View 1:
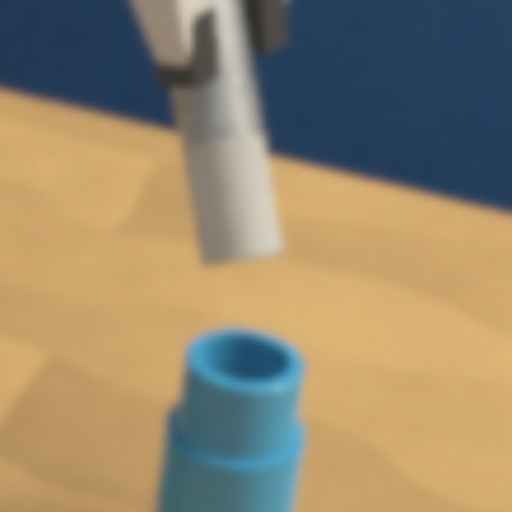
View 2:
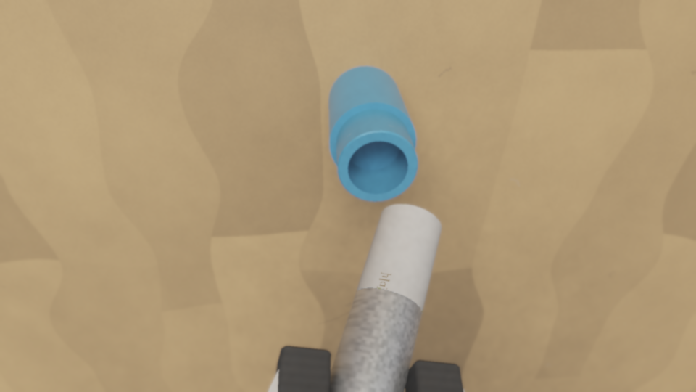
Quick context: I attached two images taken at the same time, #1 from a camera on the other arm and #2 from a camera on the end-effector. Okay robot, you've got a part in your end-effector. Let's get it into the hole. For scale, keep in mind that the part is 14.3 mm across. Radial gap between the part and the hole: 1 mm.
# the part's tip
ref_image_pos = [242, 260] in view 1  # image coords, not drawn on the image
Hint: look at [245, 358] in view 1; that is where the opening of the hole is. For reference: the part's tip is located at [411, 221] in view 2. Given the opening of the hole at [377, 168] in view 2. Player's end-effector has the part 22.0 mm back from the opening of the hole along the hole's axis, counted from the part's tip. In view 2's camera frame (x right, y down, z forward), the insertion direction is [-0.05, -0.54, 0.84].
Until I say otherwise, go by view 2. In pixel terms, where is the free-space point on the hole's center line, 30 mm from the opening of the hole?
[391, 236]
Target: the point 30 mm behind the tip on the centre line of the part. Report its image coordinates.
[376, 346]
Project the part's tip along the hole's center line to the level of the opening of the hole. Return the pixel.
[398, 173]
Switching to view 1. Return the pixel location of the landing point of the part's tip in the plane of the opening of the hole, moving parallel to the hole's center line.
[227, 370]
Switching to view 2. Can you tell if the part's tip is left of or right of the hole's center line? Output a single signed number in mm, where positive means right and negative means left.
+5.0
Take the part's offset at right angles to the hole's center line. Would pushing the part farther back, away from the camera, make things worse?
Yes
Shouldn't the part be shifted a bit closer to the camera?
Yes
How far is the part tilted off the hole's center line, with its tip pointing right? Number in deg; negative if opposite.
+25
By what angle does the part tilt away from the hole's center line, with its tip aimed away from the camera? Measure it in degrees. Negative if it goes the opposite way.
-19
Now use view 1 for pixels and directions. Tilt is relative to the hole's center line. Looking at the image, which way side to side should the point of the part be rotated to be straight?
Left
